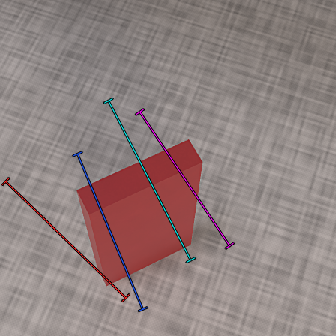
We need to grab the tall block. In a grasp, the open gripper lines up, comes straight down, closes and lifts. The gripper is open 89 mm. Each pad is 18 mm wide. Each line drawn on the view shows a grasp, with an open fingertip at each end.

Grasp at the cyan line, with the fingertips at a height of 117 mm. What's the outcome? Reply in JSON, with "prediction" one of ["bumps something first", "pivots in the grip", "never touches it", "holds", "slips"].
{"prediction": "never touches it"}
